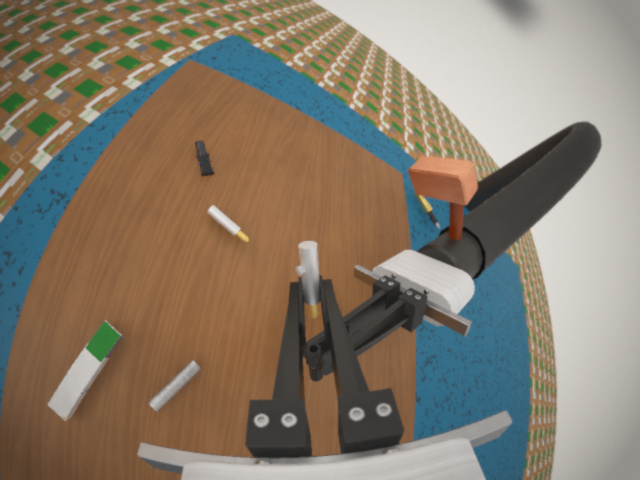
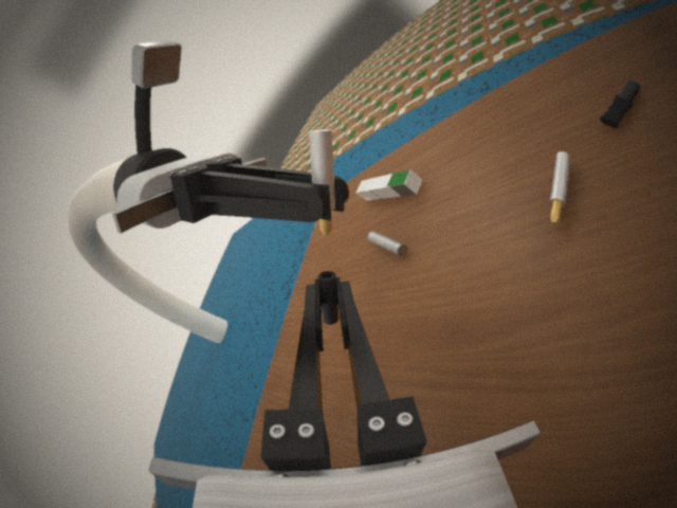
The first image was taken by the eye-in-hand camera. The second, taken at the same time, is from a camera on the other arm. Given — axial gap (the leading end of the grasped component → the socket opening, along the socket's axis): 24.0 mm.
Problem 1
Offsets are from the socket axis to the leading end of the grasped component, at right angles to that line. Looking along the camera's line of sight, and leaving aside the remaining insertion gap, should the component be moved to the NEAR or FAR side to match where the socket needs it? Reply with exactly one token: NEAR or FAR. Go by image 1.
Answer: NEAR
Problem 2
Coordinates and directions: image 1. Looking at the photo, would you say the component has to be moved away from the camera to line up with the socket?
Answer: No
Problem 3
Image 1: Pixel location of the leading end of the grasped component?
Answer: [313, 317]
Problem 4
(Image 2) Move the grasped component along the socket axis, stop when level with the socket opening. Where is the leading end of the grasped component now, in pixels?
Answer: [330, 277]
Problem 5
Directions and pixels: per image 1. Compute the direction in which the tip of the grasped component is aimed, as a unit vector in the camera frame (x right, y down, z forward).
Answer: [0.05, 0.91, 0.40]
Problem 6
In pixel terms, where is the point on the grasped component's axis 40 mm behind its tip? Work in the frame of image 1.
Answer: [308, 257]
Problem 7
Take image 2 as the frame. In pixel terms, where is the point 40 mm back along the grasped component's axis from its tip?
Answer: [321, 147]
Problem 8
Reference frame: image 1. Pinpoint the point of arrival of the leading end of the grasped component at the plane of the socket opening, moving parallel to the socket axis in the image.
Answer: [316, 345]
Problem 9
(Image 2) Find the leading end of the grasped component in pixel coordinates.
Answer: [326, 234]
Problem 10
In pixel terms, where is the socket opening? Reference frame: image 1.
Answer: [313, 348]
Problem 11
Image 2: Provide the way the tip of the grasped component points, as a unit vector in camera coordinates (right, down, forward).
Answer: [0.04, 0.88, 0.48]
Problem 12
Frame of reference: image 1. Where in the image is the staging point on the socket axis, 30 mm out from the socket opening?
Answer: [310, 313]
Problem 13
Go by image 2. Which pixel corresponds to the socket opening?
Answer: [326, 275]
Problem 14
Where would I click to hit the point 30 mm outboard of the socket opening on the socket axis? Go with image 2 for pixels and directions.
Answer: [322, 220]
